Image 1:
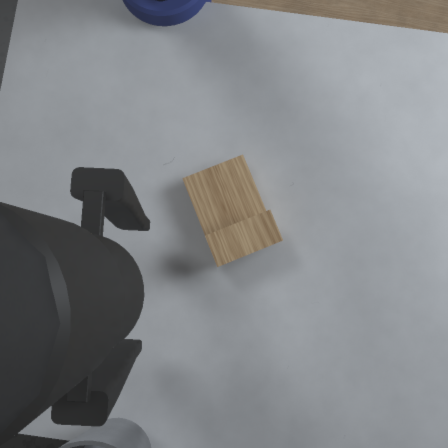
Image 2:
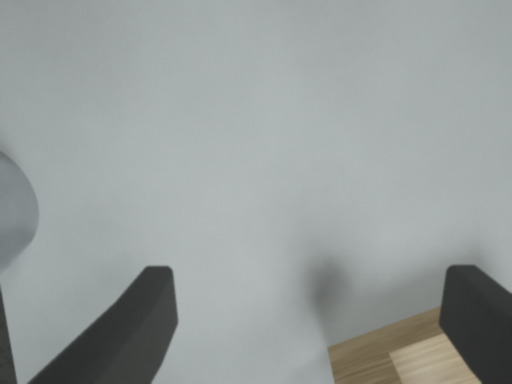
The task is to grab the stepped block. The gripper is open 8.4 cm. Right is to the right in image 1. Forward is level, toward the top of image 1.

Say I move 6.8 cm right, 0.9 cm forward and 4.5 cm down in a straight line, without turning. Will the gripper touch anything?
Yes
